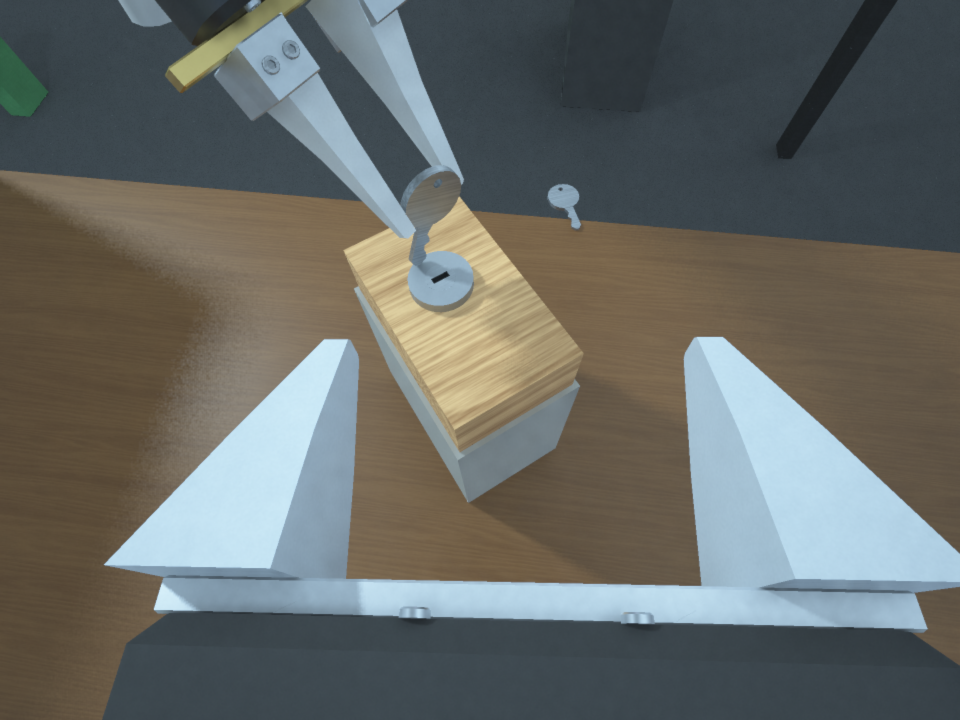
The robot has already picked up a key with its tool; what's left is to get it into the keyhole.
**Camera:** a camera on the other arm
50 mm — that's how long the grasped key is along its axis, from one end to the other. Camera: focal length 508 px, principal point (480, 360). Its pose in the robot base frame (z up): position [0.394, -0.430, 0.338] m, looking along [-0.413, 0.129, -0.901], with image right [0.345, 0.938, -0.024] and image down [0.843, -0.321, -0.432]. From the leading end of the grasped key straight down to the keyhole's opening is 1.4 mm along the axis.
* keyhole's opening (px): (440, 277)
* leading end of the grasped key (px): (416, 263)
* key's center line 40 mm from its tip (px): (433, 189)
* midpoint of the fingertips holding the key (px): (433, 210)
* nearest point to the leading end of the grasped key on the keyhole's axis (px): (440, 275)
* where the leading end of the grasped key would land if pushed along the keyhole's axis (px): (416, 265)
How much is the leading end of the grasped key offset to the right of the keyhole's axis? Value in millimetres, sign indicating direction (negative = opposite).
-9.5
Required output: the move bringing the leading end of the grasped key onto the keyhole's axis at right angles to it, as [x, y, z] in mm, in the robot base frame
[10.2, 8.1, 0.0]
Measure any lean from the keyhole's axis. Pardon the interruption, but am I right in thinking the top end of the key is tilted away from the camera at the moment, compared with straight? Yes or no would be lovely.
Yes
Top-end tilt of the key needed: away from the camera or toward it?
The top end needs tilting 7° toward the camera.
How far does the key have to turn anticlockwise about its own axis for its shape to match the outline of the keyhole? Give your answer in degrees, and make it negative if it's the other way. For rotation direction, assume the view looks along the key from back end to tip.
-6
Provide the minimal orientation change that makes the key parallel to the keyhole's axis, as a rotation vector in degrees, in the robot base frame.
[19, 4, 0]
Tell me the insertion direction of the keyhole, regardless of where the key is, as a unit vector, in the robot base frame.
[0.00, 0.00, -1.00]
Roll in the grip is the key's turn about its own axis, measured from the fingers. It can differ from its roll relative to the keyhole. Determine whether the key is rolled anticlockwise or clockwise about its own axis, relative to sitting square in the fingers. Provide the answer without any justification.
clockwise
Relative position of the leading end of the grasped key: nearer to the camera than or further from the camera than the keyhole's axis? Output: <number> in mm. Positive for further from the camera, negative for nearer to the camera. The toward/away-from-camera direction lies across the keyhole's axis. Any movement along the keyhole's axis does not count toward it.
8.9
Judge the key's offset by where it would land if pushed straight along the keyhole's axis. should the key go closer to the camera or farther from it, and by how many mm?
closer to the camera, 8.9 mm
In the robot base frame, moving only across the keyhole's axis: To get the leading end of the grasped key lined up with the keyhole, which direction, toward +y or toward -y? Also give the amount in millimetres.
+y, 8.1 mm
